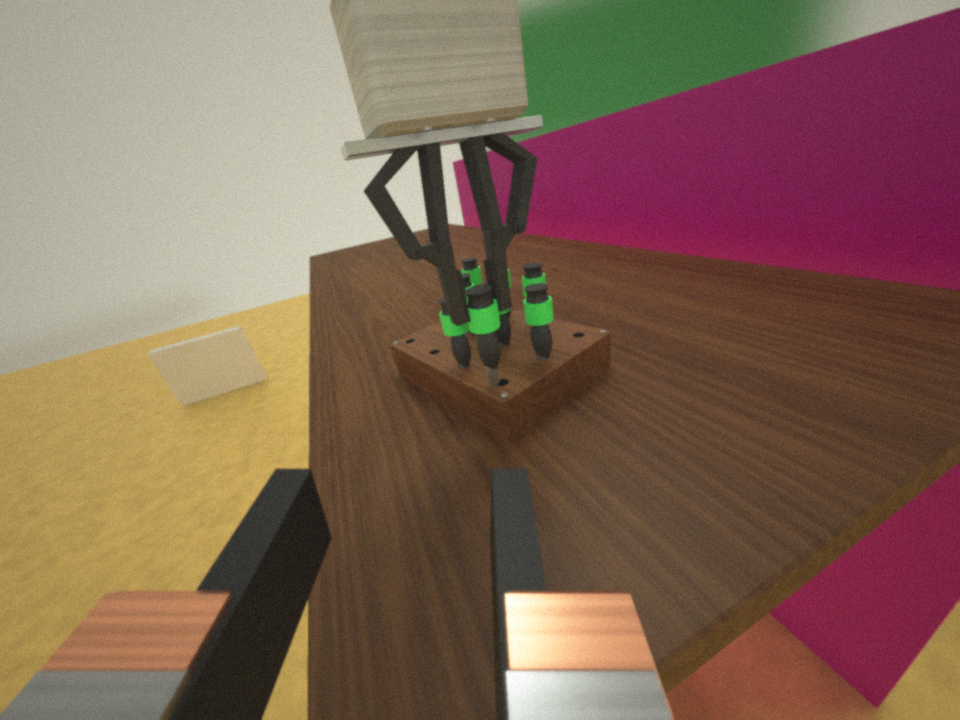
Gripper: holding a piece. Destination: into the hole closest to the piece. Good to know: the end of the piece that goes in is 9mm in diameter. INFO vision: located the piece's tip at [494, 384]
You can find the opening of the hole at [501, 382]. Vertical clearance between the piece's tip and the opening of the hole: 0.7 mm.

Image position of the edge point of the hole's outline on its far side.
[501, 379]

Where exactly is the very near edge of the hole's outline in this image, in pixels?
[502, 385]

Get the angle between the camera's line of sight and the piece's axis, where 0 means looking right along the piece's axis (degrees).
56°

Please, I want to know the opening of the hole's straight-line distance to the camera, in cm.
26.4 cm

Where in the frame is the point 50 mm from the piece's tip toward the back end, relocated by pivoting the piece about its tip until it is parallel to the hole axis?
[483, 321]

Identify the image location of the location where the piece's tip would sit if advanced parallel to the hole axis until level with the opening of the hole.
[494, 385]

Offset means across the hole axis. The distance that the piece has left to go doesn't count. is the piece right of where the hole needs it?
no

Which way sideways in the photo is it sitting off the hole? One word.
left

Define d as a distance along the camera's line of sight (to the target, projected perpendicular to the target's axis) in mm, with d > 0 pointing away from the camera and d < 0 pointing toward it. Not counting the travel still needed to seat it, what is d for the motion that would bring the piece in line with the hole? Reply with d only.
2.4

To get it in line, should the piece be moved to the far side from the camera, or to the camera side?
To the far side from the camera, 2.4 mm.

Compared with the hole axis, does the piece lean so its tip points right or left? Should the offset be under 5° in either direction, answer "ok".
ok

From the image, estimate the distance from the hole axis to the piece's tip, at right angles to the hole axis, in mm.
6.0 mm
